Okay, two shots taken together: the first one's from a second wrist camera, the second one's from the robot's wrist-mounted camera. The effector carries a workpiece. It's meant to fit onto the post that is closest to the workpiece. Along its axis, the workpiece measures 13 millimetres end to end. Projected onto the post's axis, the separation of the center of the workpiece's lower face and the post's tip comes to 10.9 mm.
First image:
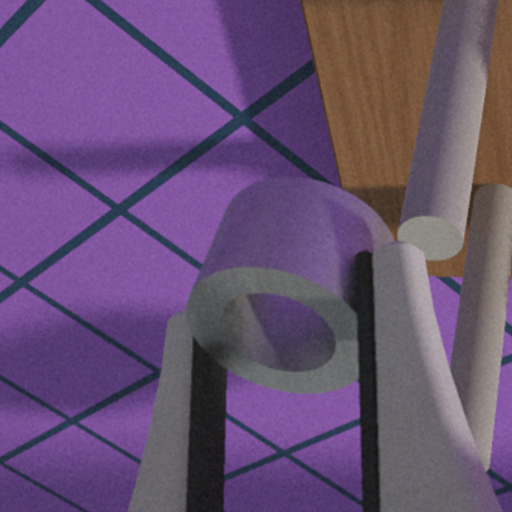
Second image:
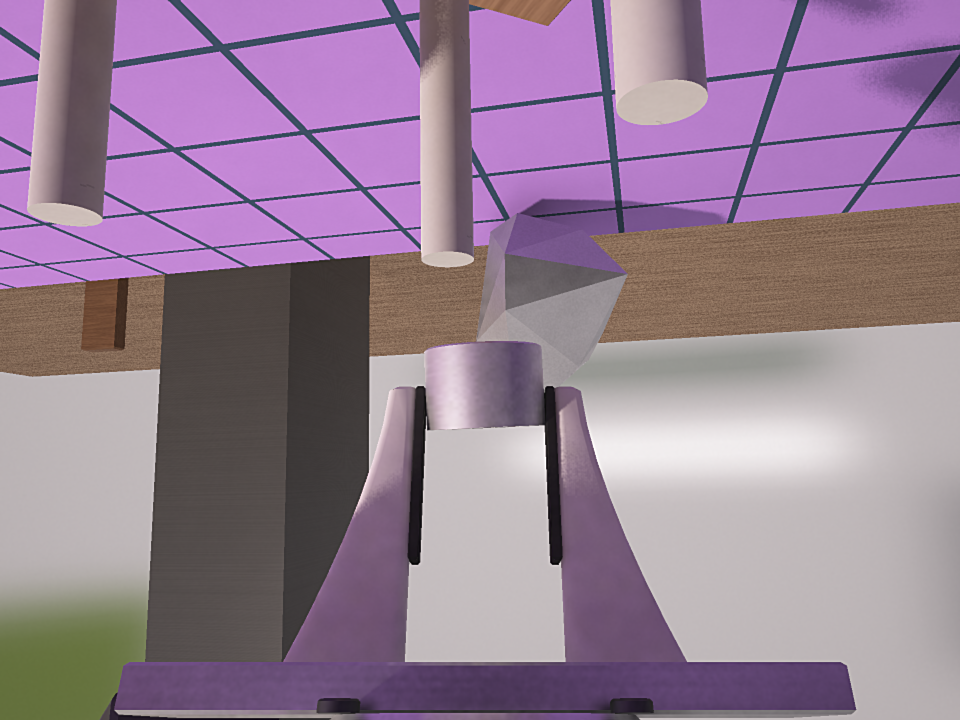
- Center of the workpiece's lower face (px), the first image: (309, 241)
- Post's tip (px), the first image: (430, 238)
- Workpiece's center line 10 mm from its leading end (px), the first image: (285, 310)
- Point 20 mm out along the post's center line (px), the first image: (406, 376)
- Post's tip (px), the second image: (447, 259)
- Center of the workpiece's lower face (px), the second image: (482, 348)
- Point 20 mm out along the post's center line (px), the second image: (449, 394)
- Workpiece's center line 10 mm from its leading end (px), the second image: (485, 409)
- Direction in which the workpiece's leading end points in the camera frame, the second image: [-0.04, -0.99, 0.10]
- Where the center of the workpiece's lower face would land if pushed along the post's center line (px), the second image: (481, 284)
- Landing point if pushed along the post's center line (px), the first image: (328, 171)
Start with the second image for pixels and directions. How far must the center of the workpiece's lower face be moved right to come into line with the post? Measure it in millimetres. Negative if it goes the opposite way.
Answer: -5
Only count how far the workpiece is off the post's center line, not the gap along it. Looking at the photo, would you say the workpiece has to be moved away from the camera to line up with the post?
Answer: No
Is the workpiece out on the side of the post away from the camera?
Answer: Yes
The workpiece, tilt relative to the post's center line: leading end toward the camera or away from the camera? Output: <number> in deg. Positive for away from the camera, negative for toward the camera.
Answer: -3
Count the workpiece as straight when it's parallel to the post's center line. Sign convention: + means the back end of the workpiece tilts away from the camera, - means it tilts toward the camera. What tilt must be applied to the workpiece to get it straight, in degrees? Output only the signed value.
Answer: -3
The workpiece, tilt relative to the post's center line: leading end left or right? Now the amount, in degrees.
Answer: Left, 1 degree
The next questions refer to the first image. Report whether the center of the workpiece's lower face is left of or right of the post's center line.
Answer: Left
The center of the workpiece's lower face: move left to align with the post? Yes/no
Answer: No
